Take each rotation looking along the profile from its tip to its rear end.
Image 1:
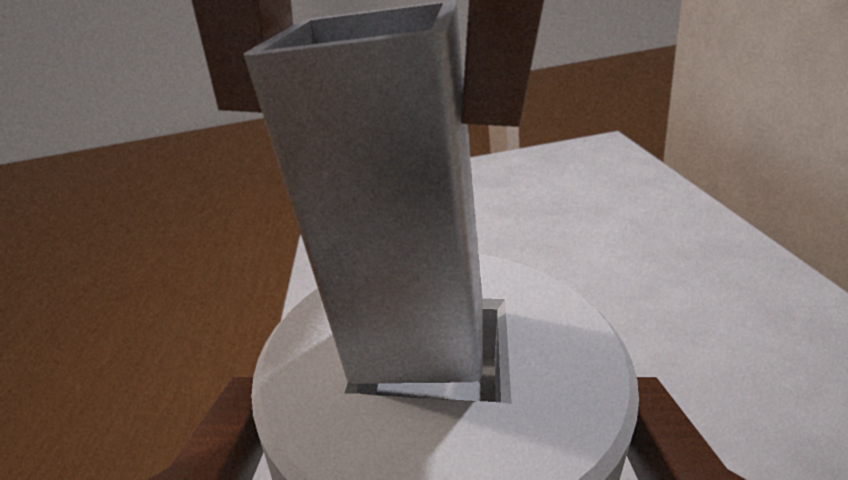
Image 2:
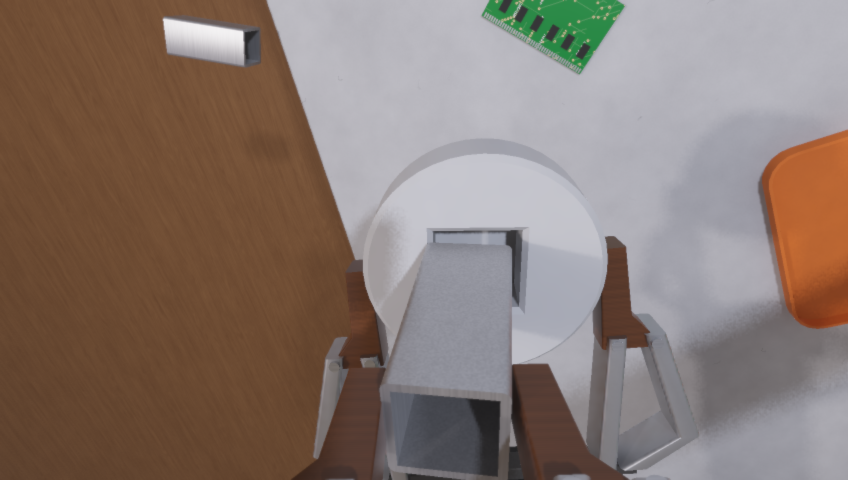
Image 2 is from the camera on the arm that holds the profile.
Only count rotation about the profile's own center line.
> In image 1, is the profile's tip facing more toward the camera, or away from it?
away
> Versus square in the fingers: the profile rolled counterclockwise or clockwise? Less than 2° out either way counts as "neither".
neither
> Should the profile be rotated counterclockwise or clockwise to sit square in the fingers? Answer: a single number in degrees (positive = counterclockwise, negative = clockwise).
0
